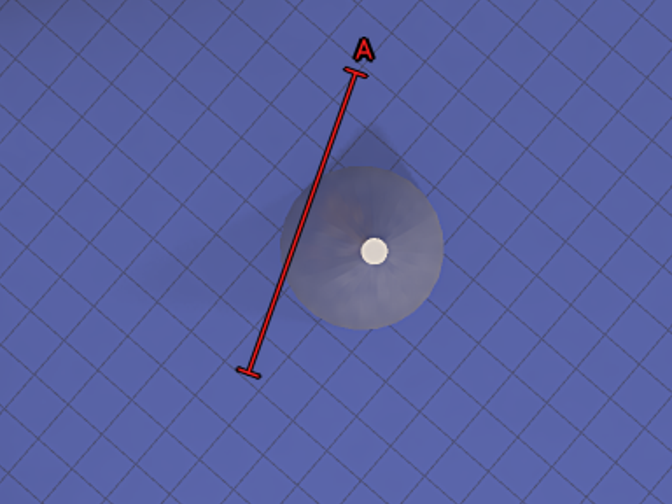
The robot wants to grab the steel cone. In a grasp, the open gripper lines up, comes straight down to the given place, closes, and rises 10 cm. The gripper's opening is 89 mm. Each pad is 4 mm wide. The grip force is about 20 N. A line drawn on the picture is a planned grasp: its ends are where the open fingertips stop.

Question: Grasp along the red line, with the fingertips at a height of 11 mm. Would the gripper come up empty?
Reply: Yes.
